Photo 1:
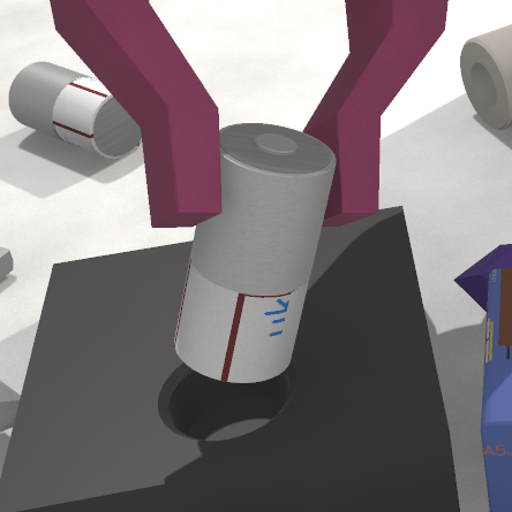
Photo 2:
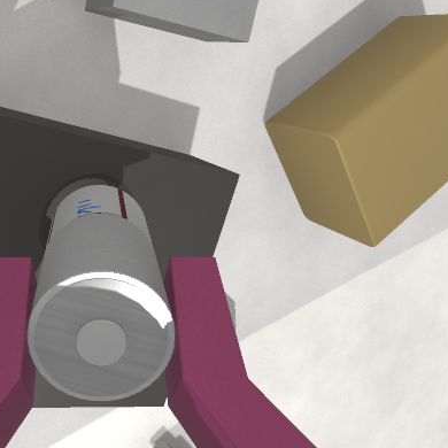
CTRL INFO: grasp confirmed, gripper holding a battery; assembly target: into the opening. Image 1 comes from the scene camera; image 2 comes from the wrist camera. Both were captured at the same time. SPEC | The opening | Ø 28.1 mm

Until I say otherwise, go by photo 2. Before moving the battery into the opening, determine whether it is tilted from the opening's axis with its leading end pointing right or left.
right
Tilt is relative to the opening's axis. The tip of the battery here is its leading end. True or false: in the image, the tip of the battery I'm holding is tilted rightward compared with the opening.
True
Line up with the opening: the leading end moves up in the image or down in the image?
down
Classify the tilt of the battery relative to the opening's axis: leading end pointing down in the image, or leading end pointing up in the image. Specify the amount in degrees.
0.2 degrees up
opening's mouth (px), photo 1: (227, 388)
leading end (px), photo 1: (233, 349)
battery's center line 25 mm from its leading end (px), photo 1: (253, 251)
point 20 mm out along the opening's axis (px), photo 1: (210, 322)
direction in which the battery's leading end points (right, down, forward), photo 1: [-0.24, 0.91, 0.33]
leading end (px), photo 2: (98, 229)
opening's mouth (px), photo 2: (90, 224)
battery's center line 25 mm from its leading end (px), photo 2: (99, 272)
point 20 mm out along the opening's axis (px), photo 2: (117, 250)
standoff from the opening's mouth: 13.6 mm
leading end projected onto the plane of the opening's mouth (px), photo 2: (81, 213)
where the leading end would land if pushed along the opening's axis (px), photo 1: (244, 394)
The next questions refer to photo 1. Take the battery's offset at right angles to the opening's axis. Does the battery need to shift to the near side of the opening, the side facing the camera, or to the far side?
far
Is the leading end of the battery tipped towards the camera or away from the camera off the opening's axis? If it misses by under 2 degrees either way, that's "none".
towards
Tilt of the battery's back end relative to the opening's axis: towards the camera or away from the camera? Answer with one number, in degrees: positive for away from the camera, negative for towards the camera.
+3.0
